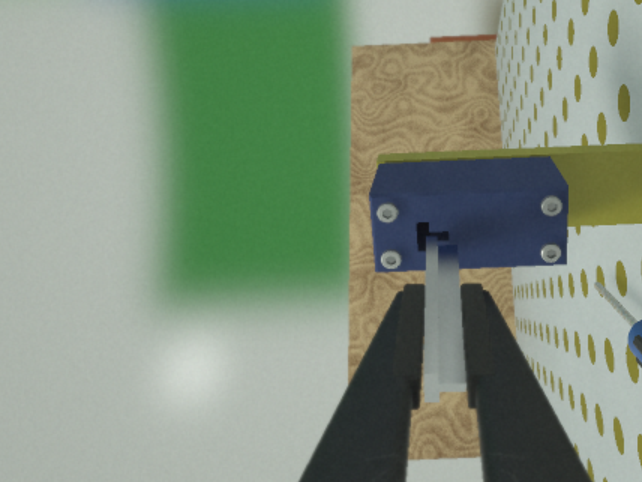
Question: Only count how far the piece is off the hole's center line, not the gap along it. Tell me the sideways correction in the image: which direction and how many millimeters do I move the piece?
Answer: Left, 2.8 mm
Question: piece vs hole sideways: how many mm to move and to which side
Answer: 2.8 mm, left
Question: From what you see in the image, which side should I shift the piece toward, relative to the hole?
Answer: The left
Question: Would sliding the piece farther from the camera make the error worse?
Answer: Yes
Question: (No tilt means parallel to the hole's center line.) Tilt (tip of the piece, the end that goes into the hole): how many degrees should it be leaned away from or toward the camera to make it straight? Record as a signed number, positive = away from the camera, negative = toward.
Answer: 10°
